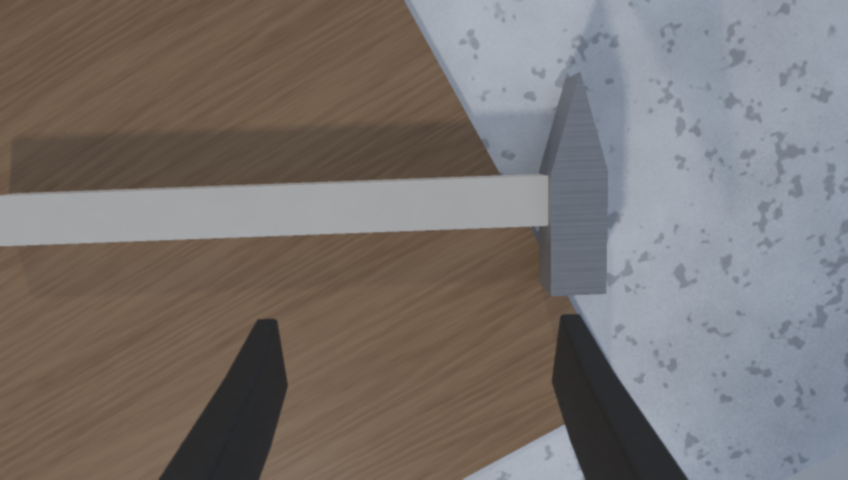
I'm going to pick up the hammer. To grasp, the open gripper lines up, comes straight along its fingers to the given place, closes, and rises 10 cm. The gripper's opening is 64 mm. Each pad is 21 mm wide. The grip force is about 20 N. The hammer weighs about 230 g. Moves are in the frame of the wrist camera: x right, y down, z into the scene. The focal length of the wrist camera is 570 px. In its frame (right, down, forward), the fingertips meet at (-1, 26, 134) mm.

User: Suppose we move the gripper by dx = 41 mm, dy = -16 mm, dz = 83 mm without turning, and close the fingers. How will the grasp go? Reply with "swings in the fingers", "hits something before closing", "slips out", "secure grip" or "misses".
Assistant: secure grip

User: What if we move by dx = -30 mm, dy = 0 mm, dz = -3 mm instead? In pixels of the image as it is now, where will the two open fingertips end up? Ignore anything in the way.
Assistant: (146, 357) and (426, 353)

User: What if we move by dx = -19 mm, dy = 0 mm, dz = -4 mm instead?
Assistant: (194, 358) and (476, 354)

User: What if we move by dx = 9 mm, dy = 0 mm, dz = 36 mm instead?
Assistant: (341, 330) and (556, 327)
